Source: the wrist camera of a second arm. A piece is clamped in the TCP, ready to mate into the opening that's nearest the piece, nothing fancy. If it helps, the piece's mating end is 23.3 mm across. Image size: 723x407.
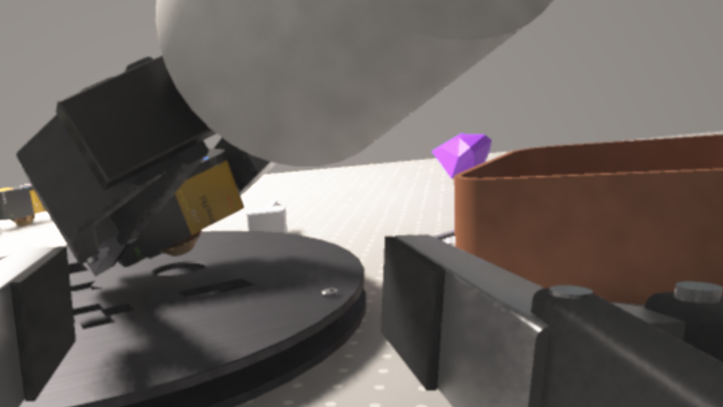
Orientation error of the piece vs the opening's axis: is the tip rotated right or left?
right

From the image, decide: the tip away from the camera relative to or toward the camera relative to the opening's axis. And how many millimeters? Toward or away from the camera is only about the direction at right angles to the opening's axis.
Can't tell exactly from this view: somewhere between 3.0 mm toward and 9.0 mm away. A closer look or another angle would help.

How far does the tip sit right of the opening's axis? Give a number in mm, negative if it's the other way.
2.5

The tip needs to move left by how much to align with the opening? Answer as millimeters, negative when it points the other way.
2.5

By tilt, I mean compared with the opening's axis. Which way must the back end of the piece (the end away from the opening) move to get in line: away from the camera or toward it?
Away from the camera

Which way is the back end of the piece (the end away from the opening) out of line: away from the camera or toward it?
Toward it

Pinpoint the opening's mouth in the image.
(179, 267)

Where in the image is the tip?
(182, 250)

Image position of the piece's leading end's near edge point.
(183, 254)

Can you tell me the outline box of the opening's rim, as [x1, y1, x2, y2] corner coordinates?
[153, 261, 205, 274]

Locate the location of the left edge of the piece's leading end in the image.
(171, 255)

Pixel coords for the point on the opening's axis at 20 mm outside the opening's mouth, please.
(173, 223)

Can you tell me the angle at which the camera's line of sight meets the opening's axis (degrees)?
77.6°

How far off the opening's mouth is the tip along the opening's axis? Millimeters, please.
7.5 mm

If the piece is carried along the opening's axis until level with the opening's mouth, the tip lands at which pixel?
(184, 267)

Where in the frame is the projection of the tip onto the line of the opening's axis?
(177, 251)

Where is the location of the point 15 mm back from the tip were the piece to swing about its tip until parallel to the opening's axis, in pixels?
(177, 217)
